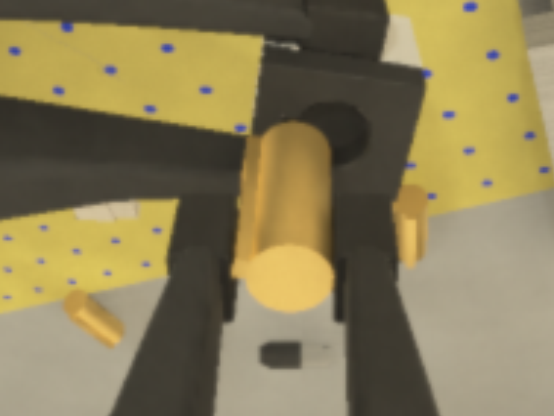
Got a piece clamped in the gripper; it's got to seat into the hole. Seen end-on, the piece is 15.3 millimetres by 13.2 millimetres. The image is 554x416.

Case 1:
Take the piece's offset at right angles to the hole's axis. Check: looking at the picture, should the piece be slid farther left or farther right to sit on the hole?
Farther right
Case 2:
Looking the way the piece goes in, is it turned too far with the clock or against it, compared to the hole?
With it
